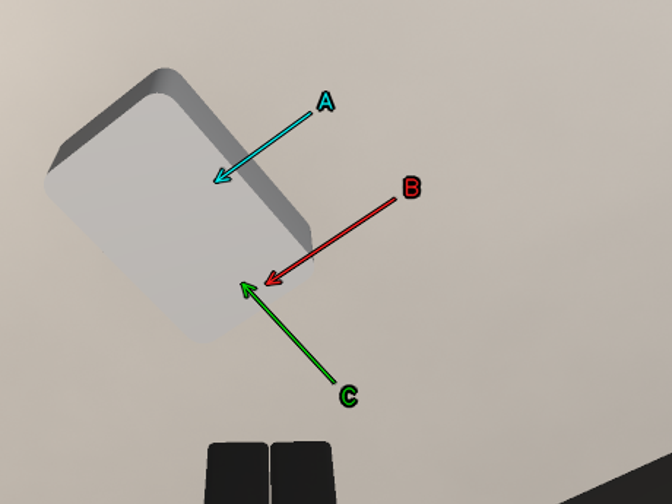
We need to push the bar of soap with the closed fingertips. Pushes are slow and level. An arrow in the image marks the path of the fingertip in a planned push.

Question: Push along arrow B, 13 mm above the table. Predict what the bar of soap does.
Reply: It slides, and turns clockwise by about 25° (seen from above).
